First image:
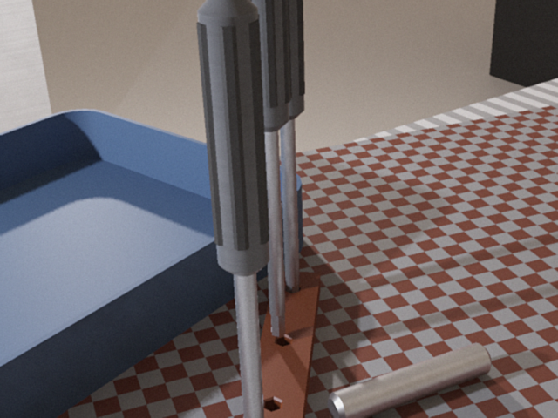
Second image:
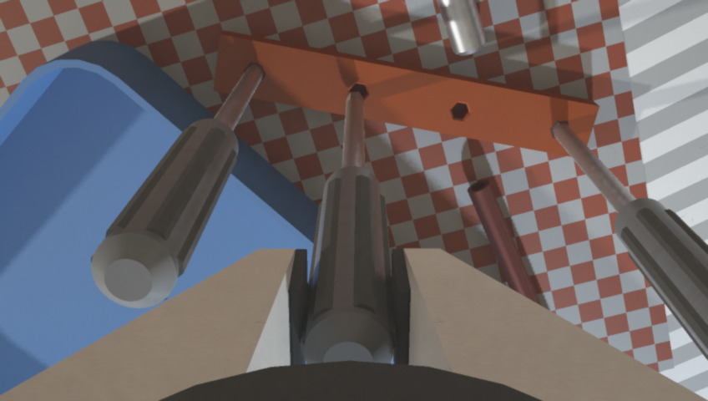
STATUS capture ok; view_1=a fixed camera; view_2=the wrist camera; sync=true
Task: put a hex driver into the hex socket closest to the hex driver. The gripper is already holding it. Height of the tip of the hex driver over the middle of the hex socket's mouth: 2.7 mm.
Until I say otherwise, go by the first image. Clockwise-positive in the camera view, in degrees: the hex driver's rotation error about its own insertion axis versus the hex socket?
-11°
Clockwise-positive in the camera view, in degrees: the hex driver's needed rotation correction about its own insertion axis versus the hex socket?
11°
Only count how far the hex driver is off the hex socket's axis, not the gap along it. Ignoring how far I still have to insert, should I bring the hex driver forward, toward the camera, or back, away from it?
I should bring it forward.
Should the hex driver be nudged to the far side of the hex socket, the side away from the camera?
No
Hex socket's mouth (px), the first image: [283, 340]
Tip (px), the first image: [278, 333]
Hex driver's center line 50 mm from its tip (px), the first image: [273, 218]
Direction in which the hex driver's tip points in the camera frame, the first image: [0.04, 0.88, 0.46]
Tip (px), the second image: [355, 99]
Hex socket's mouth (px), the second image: [358, 92]
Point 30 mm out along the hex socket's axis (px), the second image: [358, 115]
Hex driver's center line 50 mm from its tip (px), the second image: [353, 143]
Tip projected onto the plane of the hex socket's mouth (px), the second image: [355, 97]
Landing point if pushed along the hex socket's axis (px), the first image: [278, 338]
